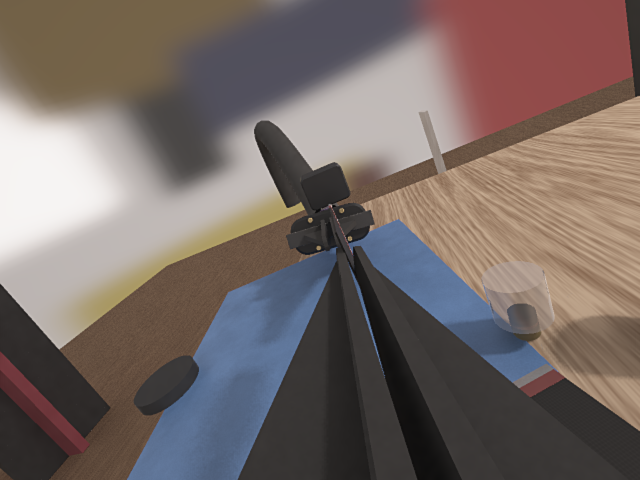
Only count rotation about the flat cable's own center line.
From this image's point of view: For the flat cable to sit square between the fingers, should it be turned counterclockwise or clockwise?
Clockwise
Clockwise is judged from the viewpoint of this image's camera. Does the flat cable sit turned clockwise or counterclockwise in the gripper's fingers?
Counterclockwise
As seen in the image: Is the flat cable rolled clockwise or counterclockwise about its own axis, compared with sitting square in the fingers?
Counterclockwise
